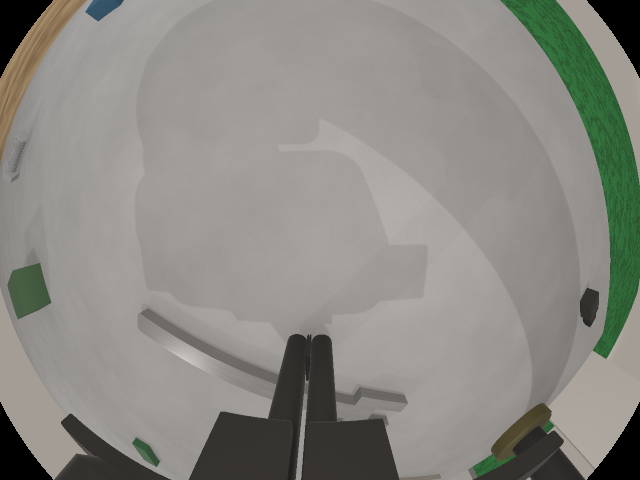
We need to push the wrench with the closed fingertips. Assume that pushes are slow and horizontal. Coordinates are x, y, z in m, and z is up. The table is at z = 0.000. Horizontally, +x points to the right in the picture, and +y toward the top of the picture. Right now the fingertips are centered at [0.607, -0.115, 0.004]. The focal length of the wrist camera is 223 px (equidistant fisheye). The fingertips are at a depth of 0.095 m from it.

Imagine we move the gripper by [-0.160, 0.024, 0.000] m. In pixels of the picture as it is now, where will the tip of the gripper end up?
[86, 276]

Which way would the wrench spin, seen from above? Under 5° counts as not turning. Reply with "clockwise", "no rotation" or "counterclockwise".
no rotation
